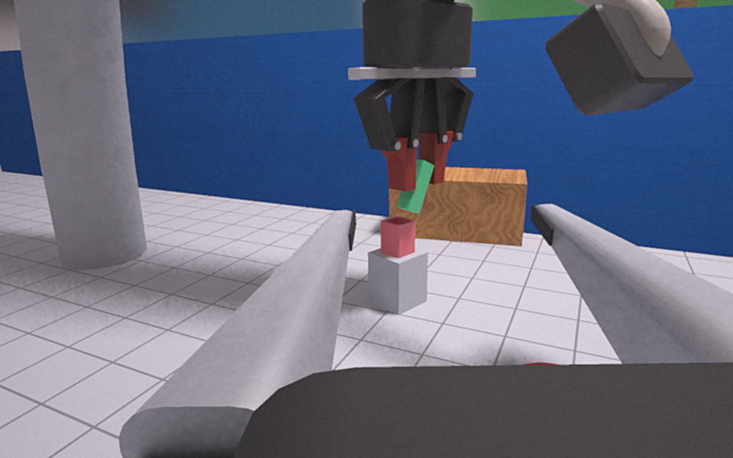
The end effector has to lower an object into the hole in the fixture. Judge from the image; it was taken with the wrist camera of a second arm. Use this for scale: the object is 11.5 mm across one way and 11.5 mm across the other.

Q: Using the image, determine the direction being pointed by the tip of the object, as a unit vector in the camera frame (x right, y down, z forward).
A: [-0.30, 0.96, -0.01]
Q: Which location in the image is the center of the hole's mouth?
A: [397, 220]
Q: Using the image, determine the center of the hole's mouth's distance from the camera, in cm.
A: 30.8 cm
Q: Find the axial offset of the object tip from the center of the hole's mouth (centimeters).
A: 0.86
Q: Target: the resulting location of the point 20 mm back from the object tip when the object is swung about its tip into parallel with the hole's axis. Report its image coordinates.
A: [408, 179]
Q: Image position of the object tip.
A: [407, 210]
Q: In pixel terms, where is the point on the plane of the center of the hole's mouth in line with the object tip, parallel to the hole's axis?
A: [407, 223]
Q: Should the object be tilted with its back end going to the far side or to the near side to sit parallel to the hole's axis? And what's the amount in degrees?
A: 19° to the near side
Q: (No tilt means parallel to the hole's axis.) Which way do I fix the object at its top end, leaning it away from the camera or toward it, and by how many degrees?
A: Toward the camera, 19°
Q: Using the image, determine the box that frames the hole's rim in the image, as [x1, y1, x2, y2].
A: [383, 216, 412, 225]
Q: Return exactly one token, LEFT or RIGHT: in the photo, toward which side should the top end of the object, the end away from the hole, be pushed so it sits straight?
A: LEFT
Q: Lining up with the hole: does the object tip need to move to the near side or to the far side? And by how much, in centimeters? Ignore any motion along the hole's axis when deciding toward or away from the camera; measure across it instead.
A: Unclear from this view: probably between 0.20 cm to the near side and 0.80 cm to the far side. I'd look again from closer, or from another side.
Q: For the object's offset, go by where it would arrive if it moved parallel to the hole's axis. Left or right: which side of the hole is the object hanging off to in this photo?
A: right
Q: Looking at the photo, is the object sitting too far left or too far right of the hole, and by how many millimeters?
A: Too far right, 6.3 mm
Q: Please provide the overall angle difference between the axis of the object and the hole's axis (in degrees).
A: 25
